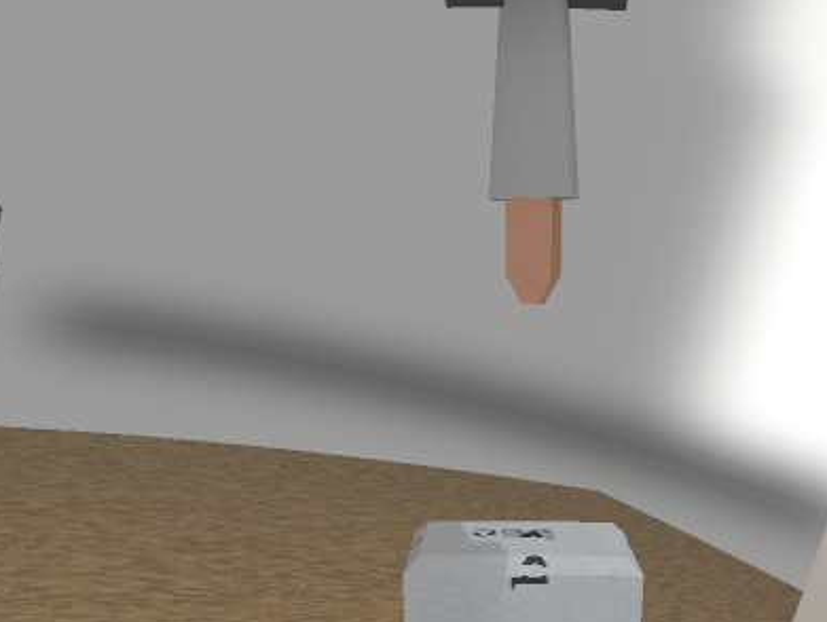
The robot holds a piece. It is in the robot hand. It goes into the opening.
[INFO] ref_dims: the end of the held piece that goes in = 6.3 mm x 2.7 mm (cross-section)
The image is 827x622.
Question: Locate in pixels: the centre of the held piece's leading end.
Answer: [532, 303]

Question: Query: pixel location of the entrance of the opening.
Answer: [528, 533]

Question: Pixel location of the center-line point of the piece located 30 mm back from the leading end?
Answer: [533, 71]

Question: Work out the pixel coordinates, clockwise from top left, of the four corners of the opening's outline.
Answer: [502, 530], [552, 530], [553, 537], [502, 536]

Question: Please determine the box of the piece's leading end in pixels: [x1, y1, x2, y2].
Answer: [521, 303, 544, 304]

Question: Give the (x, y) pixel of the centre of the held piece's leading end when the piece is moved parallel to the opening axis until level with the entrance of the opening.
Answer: [531, 536]

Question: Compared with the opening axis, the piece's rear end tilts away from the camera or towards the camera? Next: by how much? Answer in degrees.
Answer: 0°

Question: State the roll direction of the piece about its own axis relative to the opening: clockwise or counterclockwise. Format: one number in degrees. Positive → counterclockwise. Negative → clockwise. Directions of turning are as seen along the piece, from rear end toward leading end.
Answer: -29

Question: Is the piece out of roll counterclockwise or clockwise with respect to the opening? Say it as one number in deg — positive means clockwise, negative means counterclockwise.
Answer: 29
